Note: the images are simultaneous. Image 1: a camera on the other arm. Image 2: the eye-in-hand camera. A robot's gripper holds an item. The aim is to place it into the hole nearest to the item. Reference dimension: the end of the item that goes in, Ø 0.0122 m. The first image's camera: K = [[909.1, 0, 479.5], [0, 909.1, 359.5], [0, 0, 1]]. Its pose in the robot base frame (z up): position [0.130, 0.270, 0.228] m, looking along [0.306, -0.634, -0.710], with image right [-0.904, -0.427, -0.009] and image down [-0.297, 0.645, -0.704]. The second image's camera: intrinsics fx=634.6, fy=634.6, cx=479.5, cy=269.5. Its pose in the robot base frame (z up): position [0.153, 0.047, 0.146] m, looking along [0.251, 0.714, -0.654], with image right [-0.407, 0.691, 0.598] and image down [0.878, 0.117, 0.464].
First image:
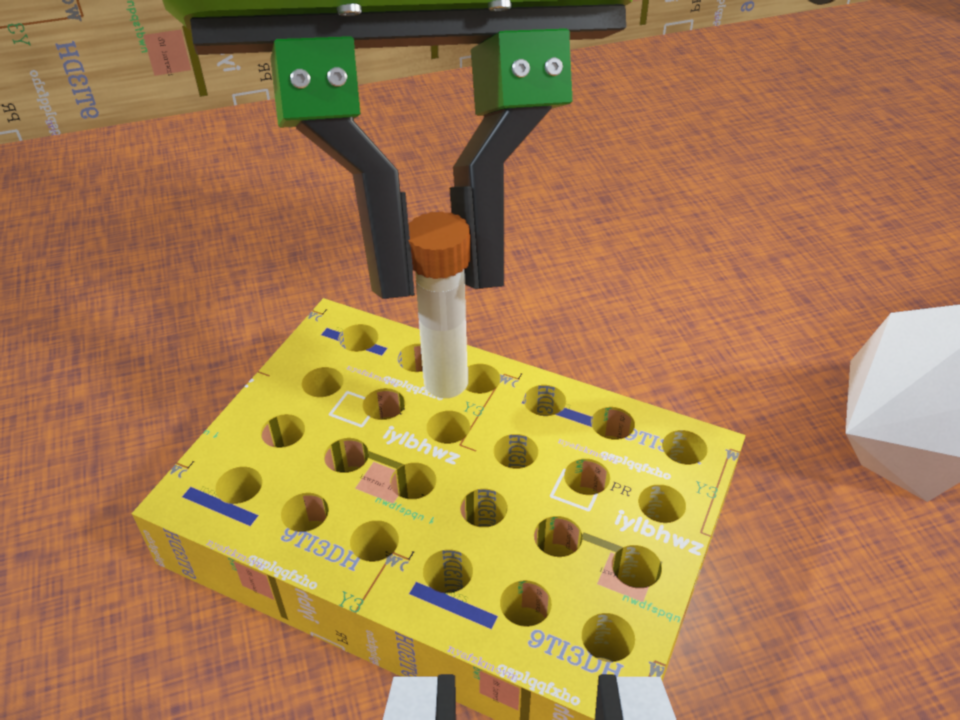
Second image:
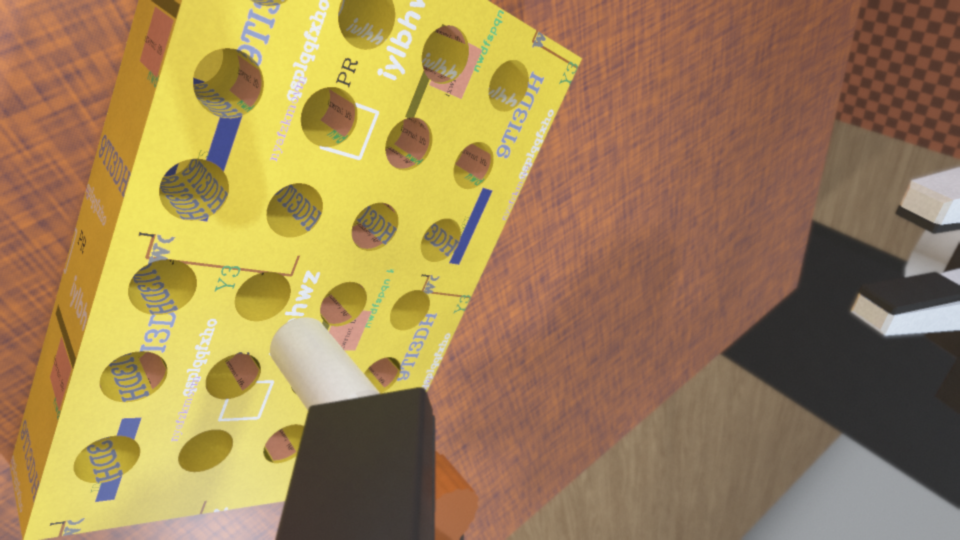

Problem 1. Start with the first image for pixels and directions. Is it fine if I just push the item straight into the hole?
Yes. It's lined up and straight, so slide it straight in.
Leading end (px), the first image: (446, 384)
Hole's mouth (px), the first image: (448, 426)
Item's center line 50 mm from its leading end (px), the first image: (437, 241)
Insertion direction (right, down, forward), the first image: [0.01, 0.70, 0.71]
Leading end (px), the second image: (296, 340)
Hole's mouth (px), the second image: (263, 296)
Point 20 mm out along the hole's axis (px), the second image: (299, 344)
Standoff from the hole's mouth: 18.3 mm
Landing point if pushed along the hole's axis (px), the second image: (263, 296)
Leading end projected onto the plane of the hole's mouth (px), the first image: (448, 426)
